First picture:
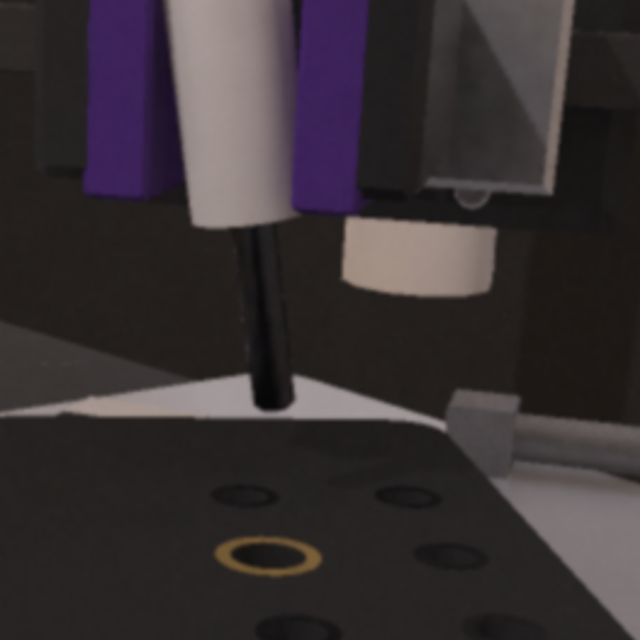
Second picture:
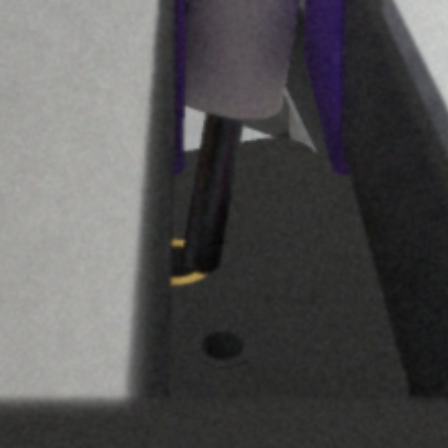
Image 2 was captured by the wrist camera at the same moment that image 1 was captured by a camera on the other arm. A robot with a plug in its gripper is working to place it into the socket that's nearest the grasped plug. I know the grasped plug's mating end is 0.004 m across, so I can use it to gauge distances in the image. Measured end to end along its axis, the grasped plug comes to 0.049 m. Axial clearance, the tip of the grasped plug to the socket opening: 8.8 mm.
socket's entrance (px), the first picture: (244, 496)
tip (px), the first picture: (275, 408)
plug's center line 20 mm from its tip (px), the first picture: (249, 192)
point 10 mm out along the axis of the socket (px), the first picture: (250, 394)
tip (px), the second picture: (199, 266)
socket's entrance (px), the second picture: (222, 346)
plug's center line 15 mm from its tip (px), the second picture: (223, 125)
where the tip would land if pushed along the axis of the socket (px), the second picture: (199, 347)
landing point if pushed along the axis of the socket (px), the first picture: (269, 498)

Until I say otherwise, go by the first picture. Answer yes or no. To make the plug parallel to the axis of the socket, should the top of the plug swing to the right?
yes

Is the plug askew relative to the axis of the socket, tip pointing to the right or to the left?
right

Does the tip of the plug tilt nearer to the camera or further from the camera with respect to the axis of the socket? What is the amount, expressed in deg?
1 degree further

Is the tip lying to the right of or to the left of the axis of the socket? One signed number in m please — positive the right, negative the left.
0.002

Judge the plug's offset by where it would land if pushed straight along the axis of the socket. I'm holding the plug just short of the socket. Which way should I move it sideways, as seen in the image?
Left.
